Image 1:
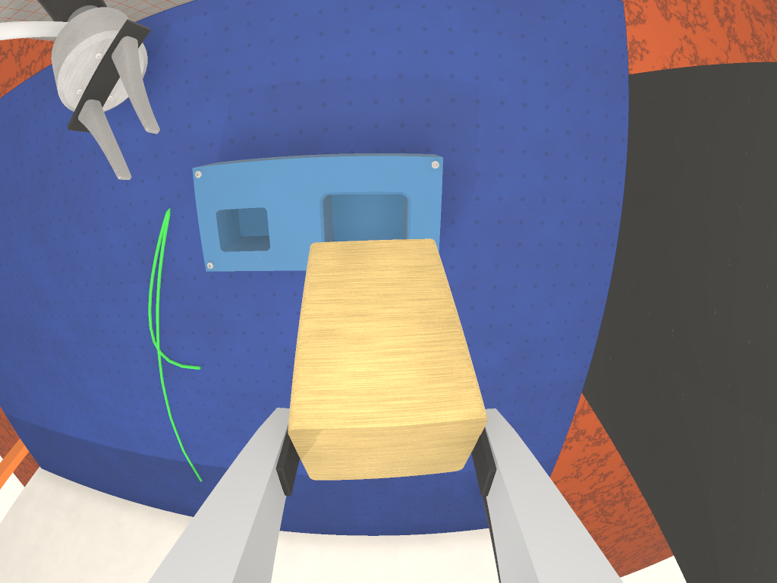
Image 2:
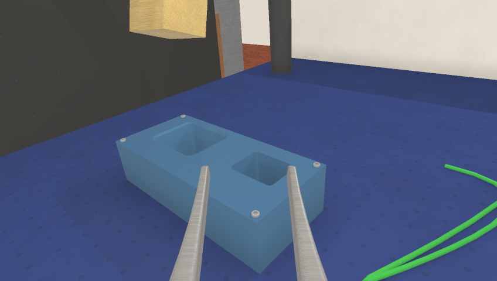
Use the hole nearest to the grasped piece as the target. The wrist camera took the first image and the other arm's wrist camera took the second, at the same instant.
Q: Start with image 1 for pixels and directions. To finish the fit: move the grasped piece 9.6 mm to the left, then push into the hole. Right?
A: No. Swing the grasped piece's rear end 4° to the left and 17° toward the top of the picture, pivoting on its leading end. Then make that move, and push it straight in.

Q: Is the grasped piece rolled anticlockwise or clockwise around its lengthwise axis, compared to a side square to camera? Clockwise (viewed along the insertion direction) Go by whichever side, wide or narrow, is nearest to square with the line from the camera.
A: Clockwise

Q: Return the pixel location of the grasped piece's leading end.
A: (373, 278)

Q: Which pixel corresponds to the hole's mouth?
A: (365, 227)

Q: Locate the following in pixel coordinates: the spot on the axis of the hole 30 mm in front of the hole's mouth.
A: (362, 238)

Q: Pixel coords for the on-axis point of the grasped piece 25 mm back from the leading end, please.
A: (376, 315)

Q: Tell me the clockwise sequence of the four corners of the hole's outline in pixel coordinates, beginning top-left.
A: (322, 195), (408, 194), (406, 259), (325, 259)

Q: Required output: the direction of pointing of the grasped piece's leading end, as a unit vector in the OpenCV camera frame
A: [-0.08, -0.66, 0.74]

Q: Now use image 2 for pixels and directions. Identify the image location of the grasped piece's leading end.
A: (167, 34)

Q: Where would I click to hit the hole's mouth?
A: (190, 136)

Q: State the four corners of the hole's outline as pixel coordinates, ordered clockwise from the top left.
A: (152, 137), (190, 121), (228, 135), (189, 155)

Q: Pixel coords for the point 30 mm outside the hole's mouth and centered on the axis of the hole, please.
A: (185, 108)

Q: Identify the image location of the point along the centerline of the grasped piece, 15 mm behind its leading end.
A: (167, 16)

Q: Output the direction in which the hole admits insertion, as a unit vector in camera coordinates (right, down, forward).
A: [0.06, 0.89, 0.46]

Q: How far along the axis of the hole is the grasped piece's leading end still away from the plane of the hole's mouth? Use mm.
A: 98.0 mm

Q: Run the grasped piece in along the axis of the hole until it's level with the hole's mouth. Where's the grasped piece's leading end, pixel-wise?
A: (184, 134)

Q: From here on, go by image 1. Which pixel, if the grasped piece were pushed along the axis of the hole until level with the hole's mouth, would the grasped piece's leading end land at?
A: (378, 227)

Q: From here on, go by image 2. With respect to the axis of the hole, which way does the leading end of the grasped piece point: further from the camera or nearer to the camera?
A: Nearer
